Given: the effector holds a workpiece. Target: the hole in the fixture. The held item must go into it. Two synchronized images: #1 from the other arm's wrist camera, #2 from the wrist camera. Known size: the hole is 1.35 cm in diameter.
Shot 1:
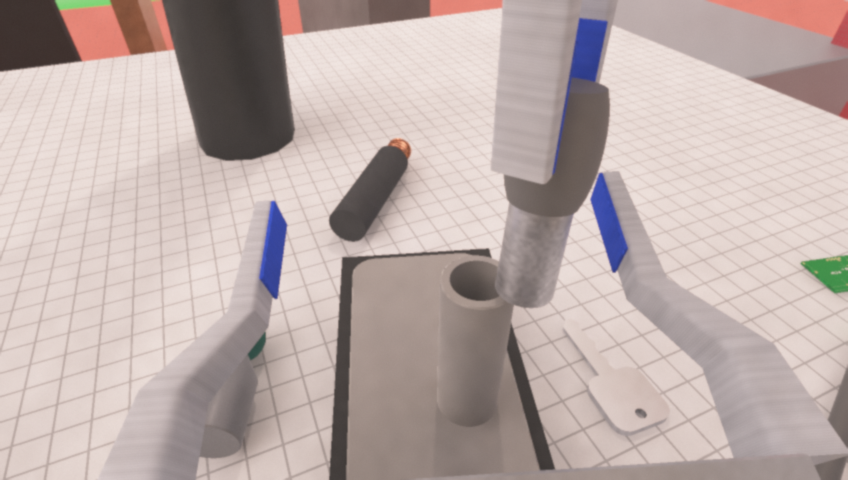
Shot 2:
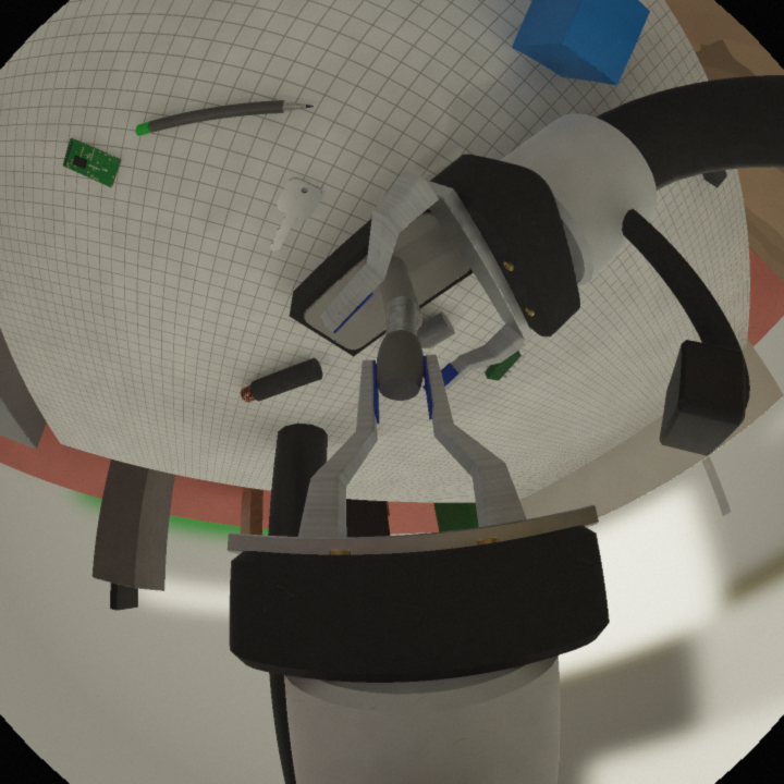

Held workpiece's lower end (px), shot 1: (523, 291)
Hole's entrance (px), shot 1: (478, 279)
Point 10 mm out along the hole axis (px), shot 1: (481, 247)
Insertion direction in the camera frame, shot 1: [0.00, 0.77, 0.64]
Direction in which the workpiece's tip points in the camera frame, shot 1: [-0.07, 0.87, 0.49]
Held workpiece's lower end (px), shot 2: (402, 306)
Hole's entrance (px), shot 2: (404, 322)
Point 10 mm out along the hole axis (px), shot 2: (408, 336)
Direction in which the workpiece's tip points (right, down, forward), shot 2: [0.05, -0.83, 0.56]
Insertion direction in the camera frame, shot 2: [-0.13, -0.80, 0.59]
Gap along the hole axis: 1.3 mm
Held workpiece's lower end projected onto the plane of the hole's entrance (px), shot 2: (402, 305)
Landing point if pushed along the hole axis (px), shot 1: (523, 295)
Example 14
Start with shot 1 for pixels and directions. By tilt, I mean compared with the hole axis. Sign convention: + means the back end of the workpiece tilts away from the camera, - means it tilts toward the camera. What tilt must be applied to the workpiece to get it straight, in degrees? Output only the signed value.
-11
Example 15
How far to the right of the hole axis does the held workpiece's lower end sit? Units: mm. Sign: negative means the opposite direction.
+10.5
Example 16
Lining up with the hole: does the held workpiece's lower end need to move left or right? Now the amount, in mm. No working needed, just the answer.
Left, 10.5 mm
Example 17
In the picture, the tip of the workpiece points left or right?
left
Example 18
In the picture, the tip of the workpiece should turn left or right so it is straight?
right
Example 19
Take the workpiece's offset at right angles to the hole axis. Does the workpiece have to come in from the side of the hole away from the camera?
No
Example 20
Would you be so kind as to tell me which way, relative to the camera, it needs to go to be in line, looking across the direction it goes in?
Away from the camera
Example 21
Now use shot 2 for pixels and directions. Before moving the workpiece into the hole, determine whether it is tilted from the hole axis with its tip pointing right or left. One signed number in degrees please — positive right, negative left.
+11
